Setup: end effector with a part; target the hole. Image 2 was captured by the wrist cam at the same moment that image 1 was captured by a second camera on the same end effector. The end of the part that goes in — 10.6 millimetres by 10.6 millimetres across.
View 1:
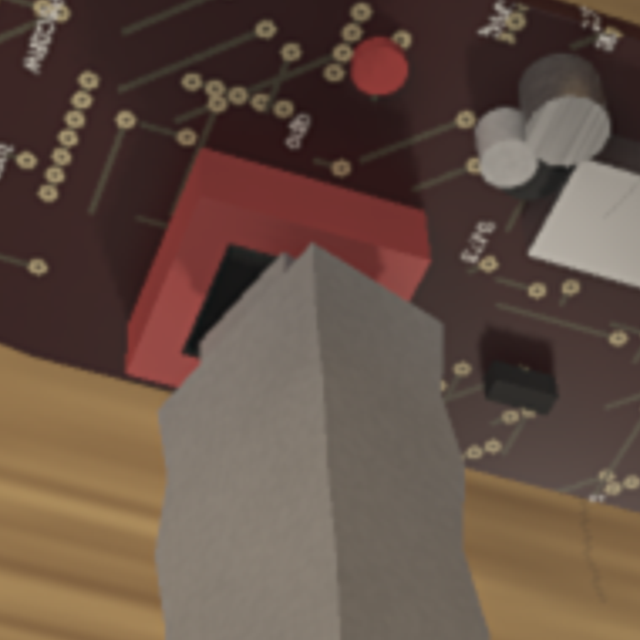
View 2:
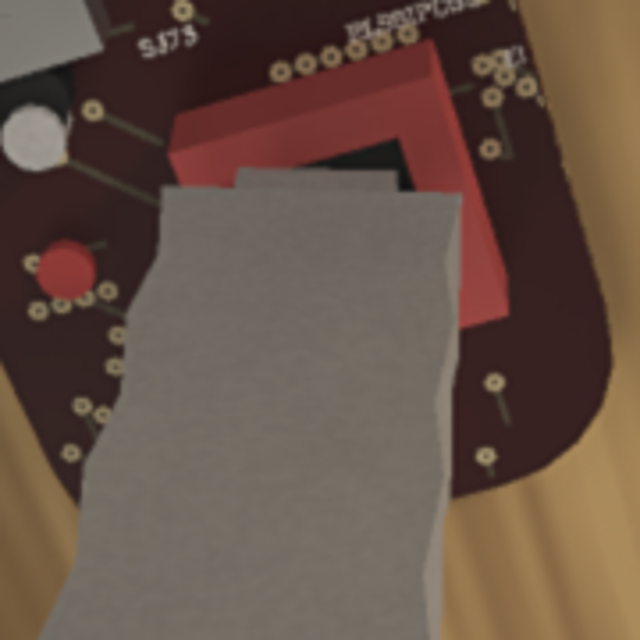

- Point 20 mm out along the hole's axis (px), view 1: [280, 496]
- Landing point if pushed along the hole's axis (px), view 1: [295, 311]
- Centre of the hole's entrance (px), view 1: [275, 318]
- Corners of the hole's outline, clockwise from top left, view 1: [232, 248], [365, 285], [315, 385], [186, 351]
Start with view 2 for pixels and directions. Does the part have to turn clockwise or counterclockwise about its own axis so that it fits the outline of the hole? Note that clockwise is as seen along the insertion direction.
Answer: Counterclockwise
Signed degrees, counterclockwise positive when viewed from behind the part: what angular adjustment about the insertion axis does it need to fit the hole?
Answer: +17
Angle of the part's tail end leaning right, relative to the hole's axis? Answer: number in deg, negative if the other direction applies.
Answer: -3
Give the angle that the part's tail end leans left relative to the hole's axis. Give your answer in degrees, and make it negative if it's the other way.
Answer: +3
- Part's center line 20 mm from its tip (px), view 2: [294, 393]
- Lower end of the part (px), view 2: [319, 236]
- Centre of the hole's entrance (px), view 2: [342, 236]
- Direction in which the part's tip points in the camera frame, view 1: [-0.03, -0.65, 0.76]
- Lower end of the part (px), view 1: [295, 326]
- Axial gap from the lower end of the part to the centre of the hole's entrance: 0.17 cm
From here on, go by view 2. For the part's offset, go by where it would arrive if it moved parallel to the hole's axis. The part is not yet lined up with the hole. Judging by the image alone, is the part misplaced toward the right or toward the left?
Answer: Toward the left
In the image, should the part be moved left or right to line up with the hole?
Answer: Right
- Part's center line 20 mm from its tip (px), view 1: [306, 496]
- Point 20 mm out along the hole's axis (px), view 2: [334, 385]
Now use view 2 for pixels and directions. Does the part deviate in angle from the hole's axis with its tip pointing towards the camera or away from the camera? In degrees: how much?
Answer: 1° towards
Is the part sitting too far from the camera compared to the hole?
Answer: No
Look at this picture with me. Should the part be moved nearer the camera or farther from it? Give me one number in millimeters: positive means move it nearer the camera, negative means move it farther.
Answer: -0.7 mm
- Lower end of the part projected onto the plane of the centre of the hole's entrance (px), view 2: [320, 225]
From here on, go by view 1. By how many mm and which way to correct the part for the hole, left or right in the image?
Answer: 1.6 mm left
